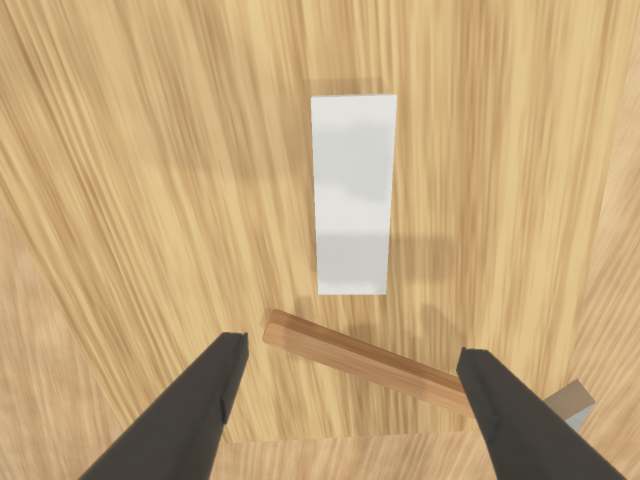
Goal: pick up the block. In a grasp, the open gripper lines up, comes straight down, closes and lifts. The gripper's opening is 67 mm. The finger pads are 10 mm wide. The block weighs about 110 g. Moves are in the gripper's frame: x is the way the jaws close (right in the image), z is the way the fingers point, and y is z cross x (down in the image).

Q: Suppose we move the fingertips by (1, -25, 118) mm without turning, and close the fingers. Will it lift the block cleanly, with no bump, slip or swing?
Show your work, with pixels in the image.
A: Open fingertips: (294, 176) and (407, 183)
Their height above the table: 8 mm
Way in: clear.
The fingers overlap it by 17 mm from their tips.
Width at the pads: 42 mm
Once gripped, the pads press on it about 5° from head-on.
Weight: about 110 g
Center of mass: (351, 200), 11 mm horizontally from the middle of where it's gripped
The pads can hold that.
Answer: Yes.

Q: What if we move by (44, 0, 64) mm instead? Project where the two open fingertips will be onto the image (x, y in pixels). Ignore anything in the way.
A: (369, 260) and (510, 269)

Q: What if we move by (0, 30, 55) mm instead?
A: (276, 317) and (411, 326)

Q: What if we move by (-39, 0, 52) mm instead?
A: (190, 261) and (337, 270)

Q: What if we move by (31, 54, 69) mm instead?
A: (335, 339) and (455, 347)

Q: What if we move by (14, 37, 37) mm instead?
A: (301, 354) and (448, 364)

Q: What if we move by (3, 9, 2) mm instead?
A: (259, 362) and (459, 376)

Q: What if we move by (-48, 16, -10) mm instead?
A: (94, 393) and (304, 409)
